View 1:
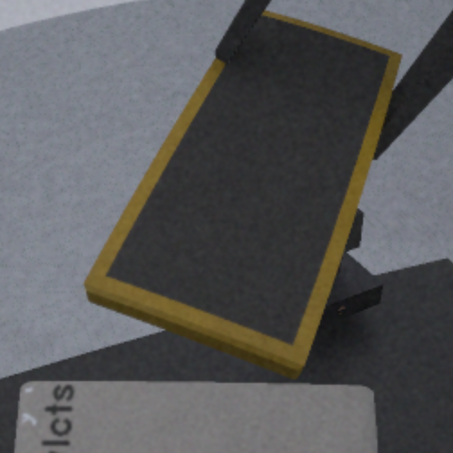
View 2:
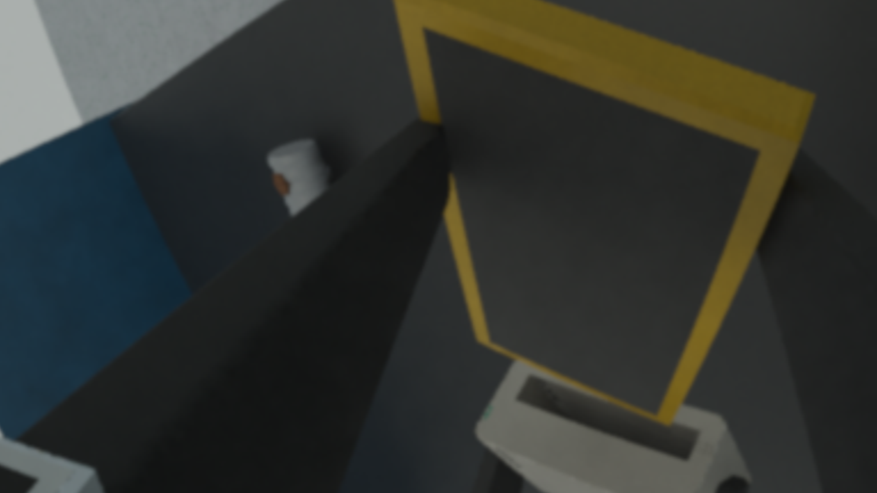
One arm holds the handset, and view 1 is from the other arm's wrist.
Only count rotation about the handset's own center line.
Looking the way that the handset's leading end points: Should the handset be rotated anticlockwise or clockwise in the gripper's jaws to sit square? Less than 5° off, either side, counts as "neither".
Anticlockwise
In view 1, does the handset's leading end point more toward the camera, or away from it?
Toward
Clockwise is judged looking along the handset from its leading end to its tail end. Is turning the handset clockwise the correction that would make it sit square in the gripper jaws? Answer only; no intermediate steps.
Yes
